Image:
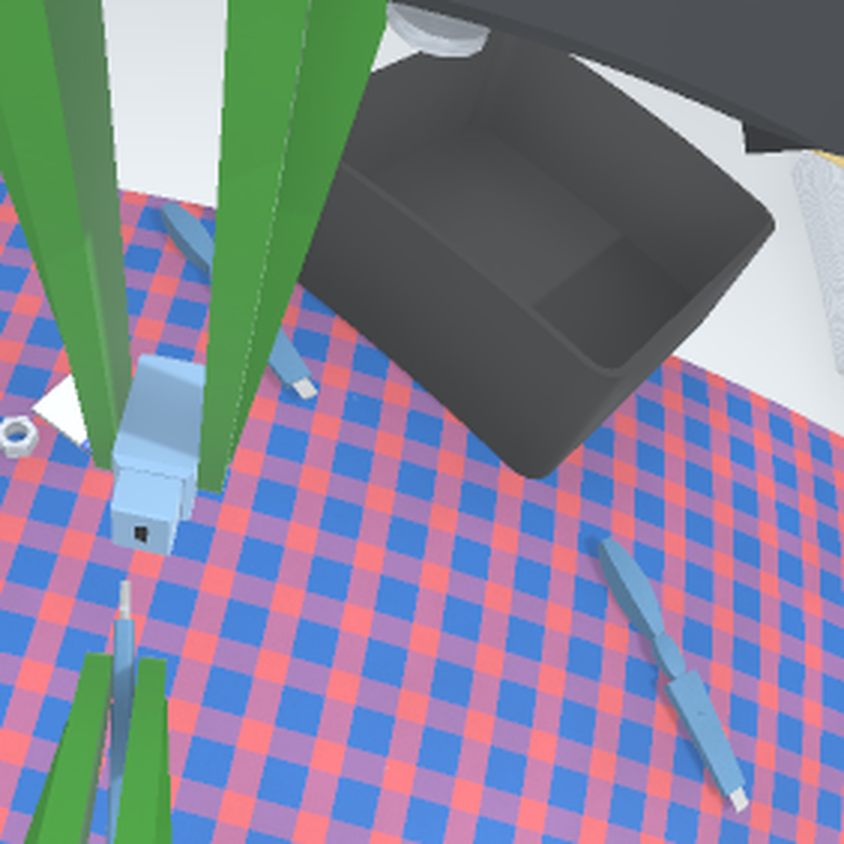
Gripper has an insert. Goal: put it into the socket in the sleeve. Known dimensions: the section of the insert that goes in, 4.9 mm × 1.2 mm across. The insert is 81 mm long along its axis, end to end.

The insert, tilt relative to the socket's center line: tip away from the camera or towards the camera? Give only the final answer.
towards
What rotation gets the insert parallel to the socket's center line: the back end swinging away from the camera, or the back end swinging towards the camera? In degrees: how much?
towards, 18°
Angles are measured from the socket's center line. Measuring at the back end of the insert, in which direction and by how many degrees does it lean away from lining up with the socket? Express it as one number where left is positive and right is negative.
-14°
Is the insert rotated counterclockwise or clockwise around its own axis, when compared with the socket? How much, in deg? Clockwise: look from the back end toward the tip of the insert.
Can't tell exactly from this view: somewhere between 17° clockwise and 23° counterclockwise. A closer look or another angle would help.
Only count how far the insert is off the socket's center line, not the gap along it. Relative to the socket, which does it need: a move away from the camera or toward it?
toward
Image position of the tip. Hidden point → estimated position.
(125, 580)
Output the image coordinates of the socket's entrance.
(141, 533)
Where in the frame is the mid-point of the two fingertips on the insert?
(126, 673)
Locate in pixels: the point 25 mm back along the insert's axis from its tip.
(122, 758)
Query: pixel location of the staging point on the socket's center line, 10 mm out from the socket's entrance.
(124, 598)
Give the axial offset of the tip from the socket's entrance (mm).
6 mm
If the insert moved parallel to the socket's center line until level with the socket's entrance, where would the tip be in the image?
(135, 540)
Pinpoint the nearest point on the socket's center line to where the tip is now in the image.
(130, 574)
